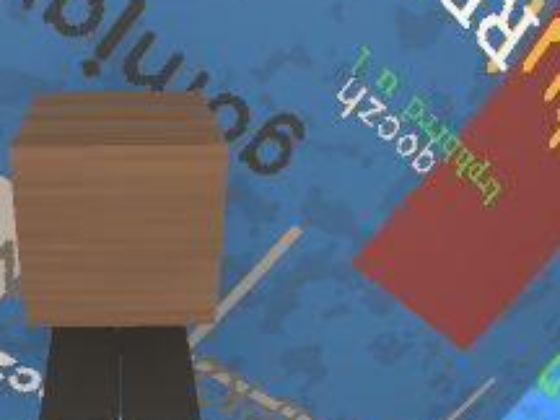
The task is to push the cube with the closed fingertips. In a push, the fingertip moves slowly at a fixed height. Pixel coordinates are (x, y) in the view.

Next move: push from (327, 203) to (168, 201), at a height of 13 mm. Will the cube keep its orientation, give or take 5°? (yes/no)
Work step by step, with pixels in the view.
In the view, it goes mostly left.
The center of mass is at (119, 199).
The push's line passes through the center of mass.
Pushing left, through the center of mass, slides it with almost no turn.
Answer: yes
